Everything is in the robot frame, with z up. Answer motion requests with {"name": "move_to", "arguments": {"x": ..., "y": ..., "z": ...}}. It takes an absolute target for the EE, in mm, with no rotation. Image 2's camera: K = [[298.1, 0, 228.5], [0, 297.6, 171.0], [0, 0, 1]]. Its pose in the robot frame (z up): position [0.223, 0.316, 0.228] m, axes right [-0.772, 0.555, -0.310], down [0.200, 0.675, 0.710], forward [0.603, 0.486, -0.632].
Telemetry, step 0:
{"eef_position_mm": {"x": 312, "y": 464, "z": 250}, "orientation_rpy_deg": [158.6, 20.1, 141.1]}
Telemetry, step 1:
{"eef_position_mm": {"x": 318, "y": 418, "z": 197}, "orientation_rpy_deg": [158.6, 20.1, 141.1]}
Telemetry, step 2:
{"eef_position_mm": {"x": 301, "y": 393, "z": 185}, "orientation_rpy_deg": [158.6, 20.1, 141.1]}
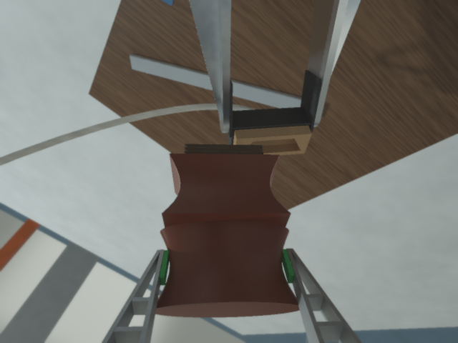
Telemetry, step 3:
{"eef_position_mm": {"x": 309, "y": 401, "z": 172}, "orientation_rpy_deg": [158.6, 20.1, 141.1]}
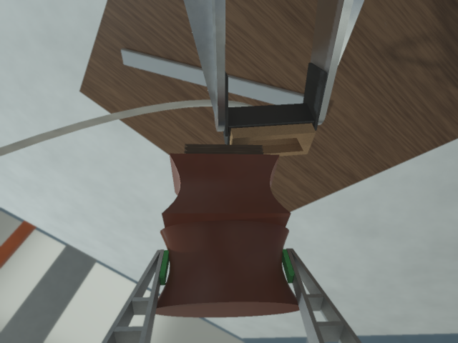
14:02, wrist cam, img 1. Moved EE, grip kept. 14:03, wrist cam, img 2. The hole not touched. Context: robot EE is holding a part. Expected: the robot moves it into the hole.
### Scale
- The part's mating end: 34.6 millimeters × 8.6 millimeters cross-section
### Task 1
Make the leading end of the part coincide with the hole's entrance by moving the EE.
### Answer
{"name": "move_to", "arguments": {"x": 291, "y": 419, "z": 158}}

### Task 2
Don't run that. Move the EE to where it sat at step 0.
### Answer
{"name": "move_to", "arguments": {"x": 312, "y": 464, "z": 250}}
